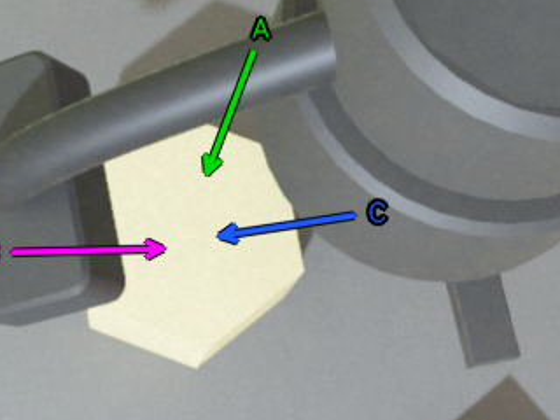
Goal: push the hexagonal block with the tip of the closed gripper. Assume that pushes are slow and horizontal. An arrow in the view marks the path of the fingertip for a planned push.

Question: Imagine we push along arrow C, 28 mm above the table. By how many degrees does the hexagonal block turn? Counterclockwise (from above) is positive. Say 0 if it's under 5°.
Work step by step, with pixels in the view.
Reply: The push goes from [353, 215] to [221, 235].
In the view, it goes mostly left.
The center of mass is at [181, 243]. Projected to the push's height, it's at [183, 239].
The push's line passes through the center of mass.
Pushing left, through the center of mass, slides it with almost no turn.
Answer: 0
